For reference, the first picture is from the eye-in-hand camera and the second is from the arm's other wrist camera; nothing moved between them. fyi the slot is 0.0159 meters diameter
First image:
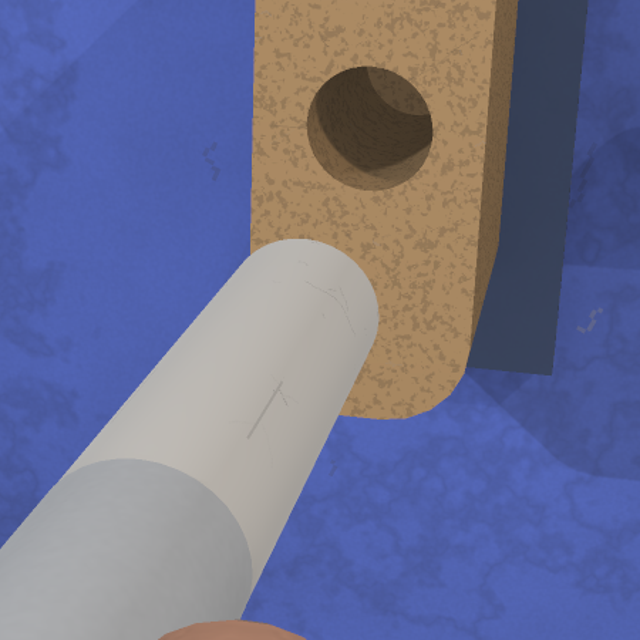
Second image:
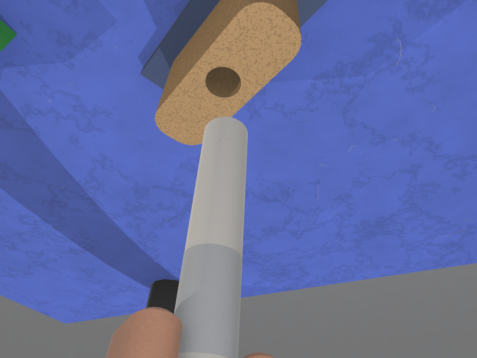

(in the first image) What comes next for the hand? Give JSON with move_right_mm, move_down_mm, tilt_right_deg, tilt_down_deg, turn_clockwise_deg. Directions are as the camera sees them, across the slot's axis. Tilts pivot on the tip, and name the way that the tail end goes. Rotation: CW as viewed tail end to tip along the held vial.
{"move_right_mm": -0.1, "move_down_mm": -8.8, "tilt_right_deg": 1, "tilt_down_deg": 0, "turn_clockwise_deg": 0}
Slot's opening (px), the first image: [369, 129]
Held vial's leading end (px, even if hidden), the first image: [305, 308]
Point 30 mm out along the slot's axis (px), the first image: [321, 194]
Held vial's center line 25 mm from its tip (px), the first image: [237, 412]
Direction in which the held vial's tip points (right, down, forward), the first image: [0.10, -0.32, 0.94]
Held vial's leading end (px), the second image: [226, 131]
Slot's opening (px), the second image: [223, 82]
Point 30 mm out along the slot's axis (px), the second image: [216, 127]
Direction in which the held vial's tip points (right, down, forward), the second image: [0.05, -0.75, 0.65]
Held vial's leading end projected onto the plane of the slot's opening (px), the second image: [234, 68]
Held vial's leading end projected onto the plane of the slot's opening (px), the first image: [372, 197]

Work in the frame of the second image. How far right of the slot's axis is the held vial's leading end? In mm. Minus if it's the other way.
4

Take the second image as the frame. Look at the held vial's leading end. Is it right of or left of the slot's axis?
Right
